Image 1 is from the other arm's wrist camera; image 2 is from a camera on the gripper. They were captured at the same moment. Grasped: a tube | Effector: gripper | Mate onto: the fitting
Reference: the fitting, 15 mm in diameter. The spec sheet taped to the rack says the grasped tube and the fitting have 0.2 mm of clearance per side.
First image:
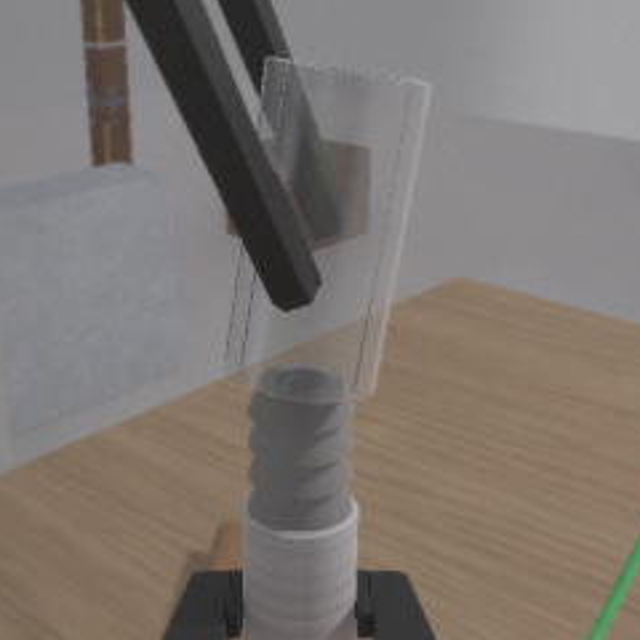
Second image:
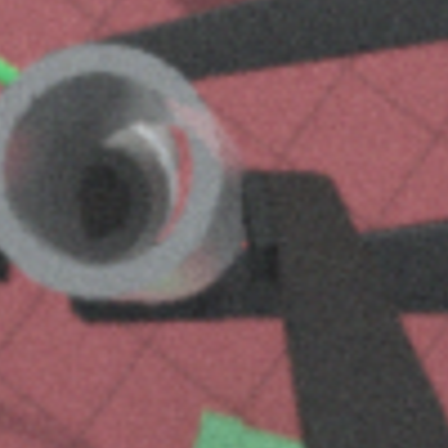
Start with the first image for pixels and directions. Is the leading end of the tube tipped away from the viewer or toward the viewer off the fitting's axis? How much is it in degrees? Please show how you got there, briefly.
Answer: If it were straight, the tube would be seen about 67° from end-on
It's seen about 72° from end-on
Its tail end leans 72 - 67 = 5° away from the viewer, so its leading end points toward the viewer
Final answer: toward, 5°
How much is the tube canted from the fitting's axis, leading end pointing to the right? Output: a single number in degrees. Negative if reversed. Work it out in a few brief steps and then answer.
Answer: Leading end at (298, 376)
30 mm back along its center line: (336, 145)
If it were straight, that would be at (300, 145)
The difference has a component of 36.4 px to the right
At about 8.29 px/mm, that's 36.4 / 8.29 = 4.4 mm
Its tail end leans asin(4.4 / 30) = 8° that way, so its leading end points to the left
Final answer: -8
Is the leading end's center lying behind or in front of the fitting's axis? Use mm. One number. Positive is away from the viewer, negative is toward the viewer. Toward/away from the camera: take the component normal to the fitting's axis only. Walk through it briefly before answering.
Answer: Leading end at (298, 376), fitting at (301, 379)
Gap along the axis ≈ 2.9 mm
Pushed straight on, it lands at (298, 396)
Its miss has a component of 17.6 px toward the viewer
Scale that way ≈ 3.01 px/mm
Offset = 17.6 / 3.01 = 5.8 mm
Final answer: -5.8
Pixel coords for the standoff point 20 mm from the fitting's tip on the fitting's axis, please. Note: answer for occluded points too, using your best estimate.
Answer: (302, 236)
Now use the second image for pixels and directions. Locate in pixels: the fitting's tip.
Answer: (96, 201)
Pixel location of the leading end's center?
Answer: (152, 199)
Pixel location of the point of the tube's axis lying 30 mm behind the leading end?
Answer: (112, 176)
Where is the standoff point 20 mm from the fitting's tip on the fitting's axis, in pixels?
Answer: (86, 218)
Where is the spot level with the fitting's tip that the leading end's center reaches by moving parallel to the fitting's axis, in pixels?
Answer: (153, 197)
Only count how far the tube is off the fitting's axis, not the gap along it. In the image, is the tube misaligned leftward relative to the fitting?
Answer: No
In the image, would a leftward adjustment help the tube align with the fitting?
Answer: Yes
